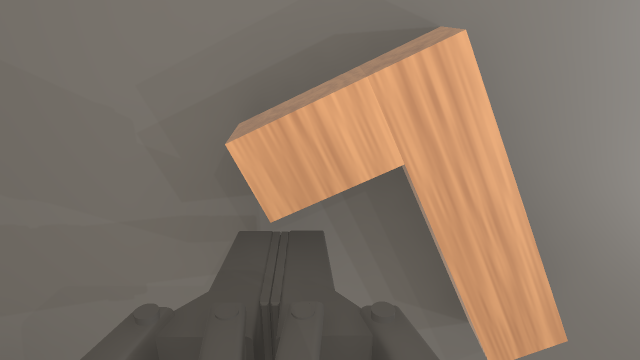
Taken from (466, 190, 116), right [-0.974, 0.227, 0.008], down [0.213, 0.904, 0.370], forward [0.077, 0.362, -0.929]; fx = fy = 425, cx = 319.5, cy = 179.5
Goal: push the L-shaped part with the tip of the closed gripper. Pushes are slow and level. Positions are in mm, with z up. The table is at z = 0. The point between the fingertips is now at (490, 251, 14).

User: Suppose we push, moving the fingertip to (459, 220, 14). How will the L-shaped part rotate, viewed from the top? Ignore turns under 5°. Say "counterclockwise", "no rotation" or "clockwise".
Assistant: clockwise

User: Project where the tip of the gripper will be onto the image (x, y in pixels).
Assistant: (369, 132)

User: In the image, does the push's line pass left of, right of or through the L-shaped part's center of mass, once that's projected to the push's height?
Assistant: Left of it

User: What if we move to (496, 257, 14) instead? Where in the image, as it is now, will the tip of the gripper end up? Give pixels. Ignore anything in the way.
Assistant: (268, 283)
